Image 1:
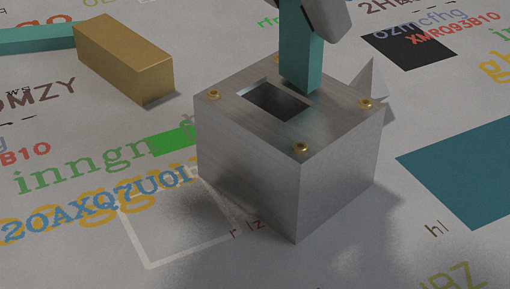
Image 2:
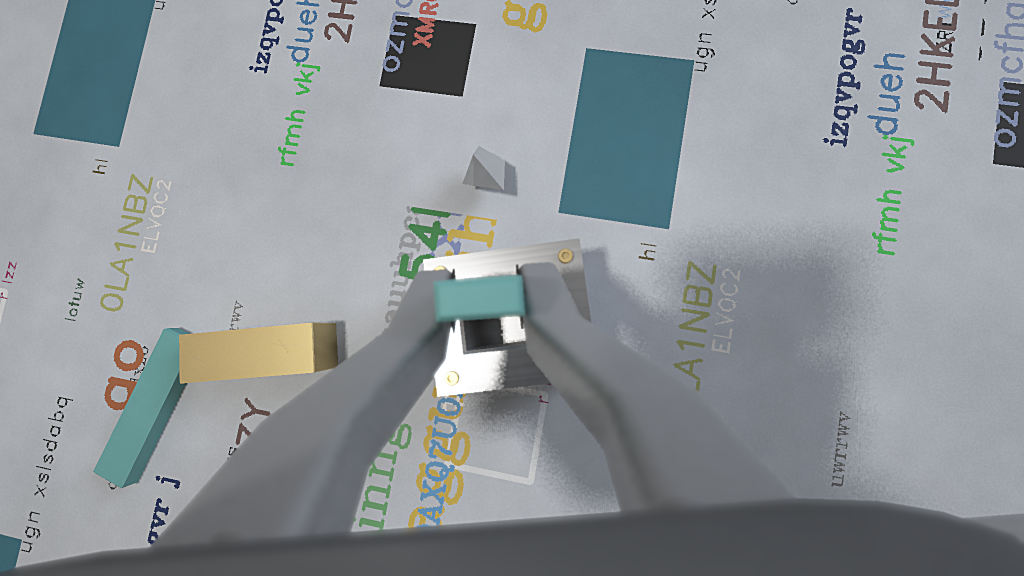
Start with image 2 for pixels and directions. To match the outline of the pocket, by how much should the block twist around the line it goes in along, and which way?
Anticlockwise, 3°.
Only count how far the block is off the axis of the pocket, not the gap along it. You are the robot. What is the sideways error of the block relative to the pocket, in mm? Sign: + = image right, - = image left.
-1.7 mm
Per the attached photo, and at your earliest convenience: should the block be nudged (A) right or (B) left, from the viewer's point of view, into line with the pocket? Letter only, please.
A
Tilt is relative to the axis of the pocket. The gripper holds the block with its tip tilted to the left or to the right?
The tip is tilted to the left.
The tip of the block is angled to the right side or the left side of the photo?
It is angled to the left side.
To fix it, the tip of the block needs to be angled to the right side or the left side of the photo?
It needs to be angled to the right side.
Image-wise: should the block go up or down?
Down
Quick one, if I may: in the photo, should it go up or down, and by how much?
Down, 13.2 mm
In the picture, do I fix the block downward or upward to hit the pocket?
Fix it downward in the picture.
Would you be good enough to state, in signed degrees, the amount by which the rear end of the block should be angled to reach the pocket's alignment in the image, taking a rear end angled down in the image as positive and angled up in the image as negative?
-7°
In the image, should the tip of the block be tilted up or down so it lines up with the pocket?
down
